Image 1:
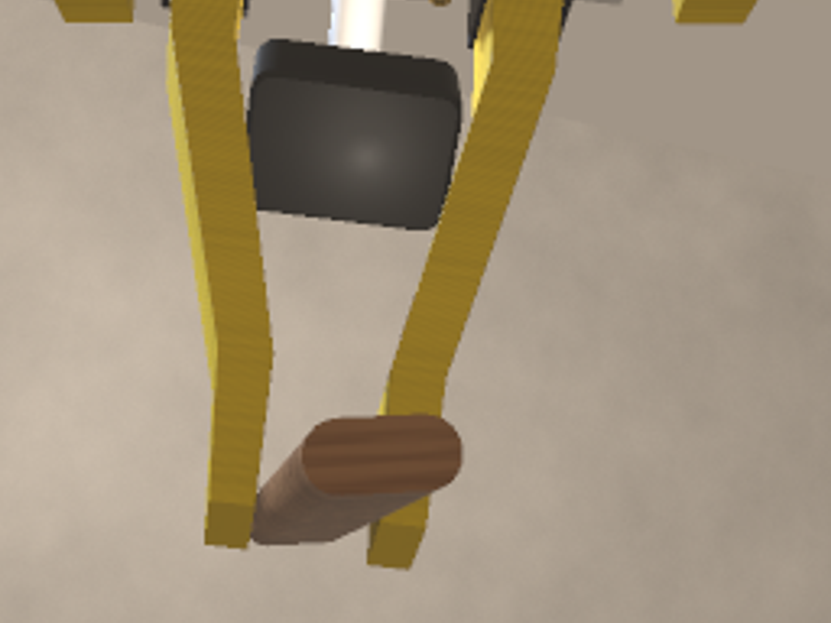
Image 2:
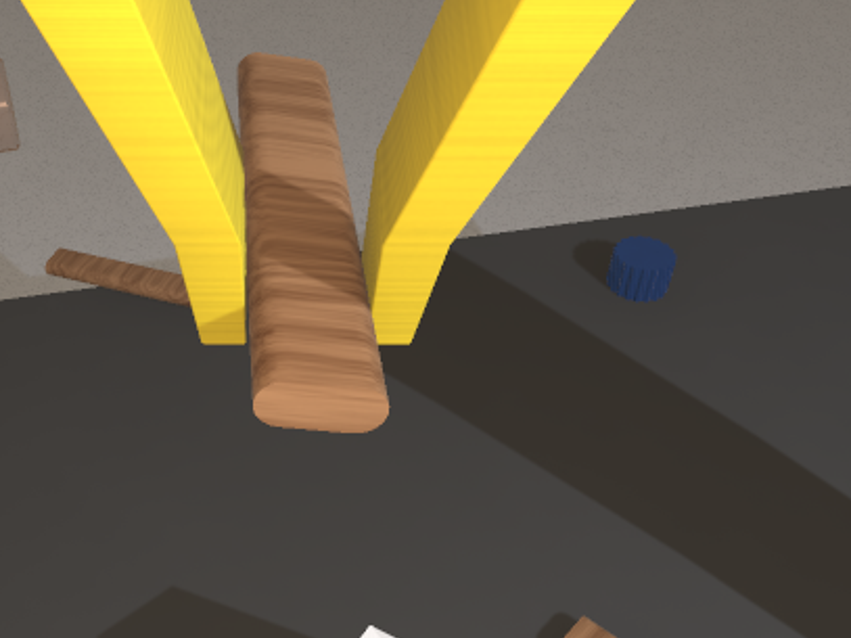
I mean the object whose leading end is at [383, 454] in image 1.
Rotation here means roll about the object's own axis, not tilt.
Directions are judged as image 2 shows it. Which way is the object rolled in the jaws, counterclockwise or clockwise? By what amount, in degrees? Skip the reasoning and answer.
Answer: clockwise, 10 degrees
